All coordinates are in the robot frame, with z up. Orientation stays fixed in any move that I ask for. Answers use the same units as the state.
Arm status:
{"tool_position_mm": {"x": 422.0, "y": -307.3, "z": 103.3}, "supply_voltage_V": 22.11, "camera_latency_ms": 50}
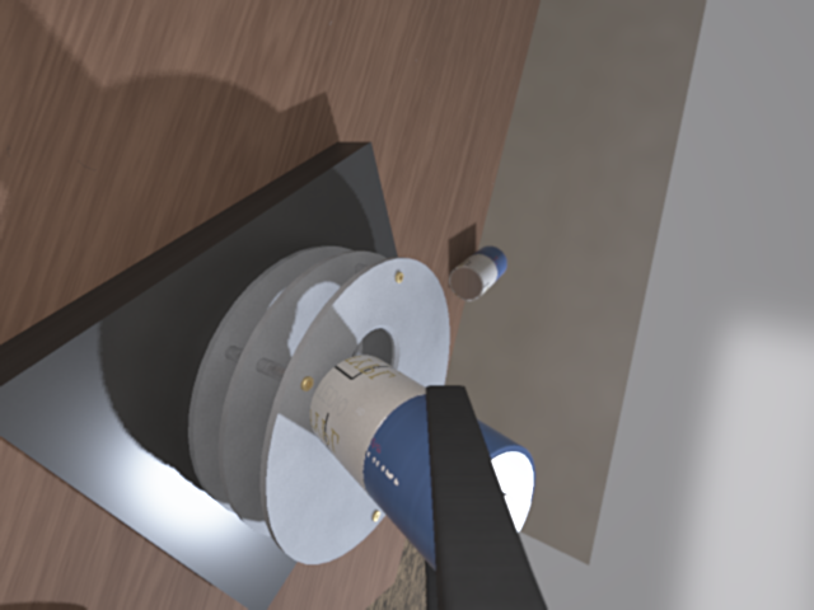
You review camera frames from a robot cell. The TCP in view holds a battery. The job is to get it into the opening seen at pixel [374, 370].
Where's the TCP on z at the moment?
103.3 mm

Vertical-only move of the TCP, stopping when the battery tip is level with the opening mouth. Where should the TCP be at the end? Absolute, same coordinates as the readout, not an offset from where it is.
{"x": 422.0, "y": -307.3, "z": 97.4}

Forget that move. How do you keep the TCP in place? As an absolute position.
{"x": 422.0, "y": -307.3, "z": 103.3}
